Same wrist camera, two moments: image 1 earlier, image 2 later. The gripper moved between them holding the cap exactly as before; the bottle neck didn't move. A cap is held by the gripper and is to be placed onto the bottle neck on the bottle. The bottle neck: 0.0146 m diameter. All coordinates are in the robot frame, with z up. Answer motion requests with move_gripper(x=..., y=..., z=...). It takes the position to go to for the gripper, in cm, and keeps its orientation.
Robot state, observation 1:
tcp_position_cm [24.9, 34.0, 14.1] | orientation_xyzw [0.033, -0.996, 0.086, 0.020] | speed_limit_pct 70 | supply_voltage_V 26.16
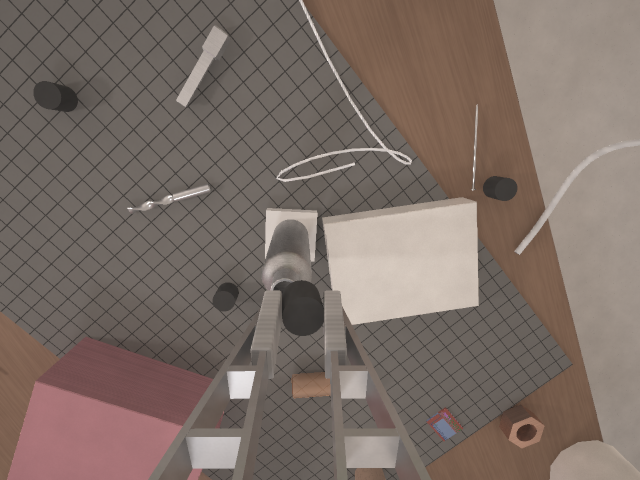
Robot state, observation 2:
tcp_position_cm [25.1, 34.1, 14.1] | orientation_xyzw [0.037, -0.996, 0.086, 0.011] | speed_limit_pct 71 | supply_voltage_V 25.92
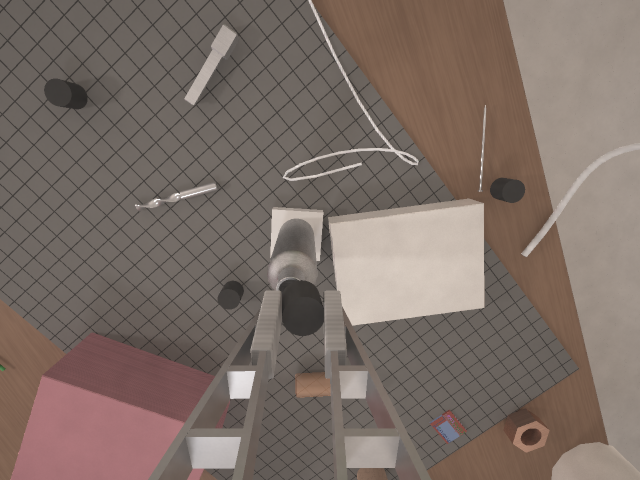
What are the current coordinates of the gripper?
[25.1, 34.1, 14.1]
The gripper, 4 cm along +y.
move_gripper(x=25.1, y=38.1, z=14.1)
